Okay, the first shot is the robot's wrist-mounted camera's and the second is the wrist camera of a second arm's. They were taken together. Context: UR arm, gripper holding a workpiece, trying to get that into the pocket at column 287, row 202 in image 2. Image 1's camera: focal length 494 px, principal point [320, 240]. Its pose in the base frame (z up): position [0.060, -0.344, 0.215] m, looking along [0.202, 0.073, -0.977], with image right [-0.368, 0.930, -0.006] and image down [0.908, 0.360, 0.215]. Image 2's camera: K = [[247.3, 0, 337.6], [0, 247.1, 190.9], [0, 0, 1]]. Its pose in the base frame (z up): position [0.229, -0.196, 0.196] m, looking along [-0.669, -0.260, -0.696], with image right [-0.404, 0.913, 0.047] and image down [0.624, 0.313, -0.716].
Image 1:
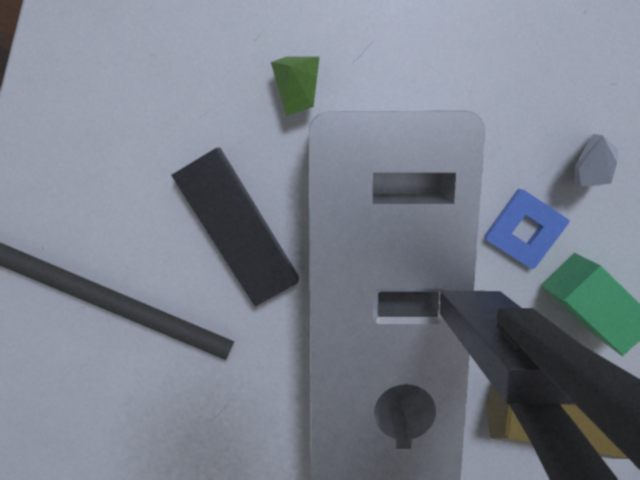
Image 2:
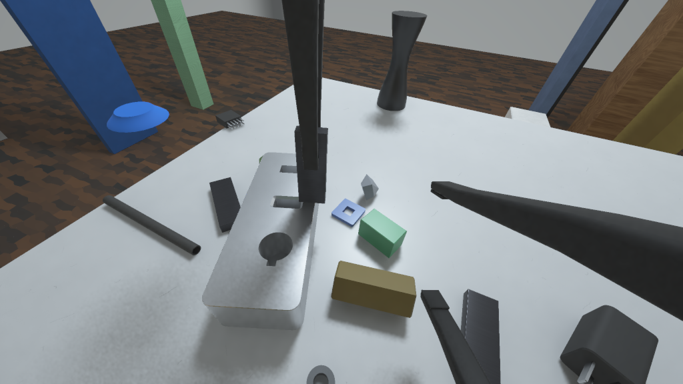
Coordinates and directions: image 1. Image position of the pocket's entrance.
[409, 306]
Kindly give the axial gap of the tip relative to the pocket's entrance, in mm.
2.8 mm
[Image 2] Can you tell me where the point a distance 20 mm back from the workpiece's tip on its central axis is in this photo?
[312, 181]
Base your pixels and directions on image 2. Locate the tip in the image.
[312, 199]
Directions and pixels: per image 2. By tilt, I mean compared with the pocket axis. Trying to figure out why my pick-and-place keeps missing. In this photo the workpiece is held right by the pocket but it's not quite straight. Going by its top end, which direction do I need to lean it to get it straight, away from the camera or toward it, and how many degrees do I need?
Toward the camera, 1.9°
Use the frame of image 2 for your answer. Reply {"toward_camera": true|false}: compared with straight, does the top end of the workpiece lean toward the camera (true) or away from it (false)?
{"toward_camera": false}
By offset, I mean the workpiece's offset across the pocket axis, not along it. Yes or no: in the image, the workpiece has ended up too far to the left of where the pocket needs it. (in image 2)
No
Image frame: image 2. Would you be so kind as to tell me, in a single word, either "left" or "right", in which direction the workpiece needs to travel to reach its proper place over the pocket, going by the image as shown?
left
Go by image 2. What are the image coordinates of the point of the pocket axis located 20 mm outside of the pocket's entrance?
[284, 185]
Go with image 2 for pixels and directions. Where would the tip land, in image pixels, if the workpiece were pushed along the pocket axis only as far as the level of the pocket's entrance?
[312, 201]
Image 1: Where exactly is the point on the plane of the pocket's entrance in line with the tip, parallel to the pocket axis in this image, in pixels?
[467, 299]
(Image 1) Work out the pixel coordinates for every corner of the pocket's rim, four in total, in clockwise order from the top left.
[378, 293], [440, 293], [439, 319], [377, 319]
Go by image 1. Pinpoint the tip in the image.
[469, 302]
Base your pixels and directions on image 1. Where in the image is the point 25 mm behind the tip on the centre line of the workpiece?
[493, 325]
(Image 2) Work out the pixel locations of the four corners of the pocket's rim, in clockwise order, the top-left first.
[274, 197], [301, 198], [299, 207], [272, 205]
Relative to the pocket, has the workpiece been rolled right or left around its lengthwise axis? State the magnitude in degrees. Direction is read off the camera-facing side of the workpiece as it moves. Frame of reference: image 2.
left, 0.4°
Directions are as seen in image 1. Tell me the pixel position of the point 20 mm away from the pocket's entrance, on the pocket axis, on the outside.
[419, 326]
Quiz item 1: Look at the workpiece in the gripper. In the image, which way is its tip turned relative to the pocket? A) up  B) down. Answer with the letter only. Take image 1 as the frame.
B
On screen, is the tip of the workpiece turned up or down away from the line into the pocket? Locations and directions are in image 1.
down
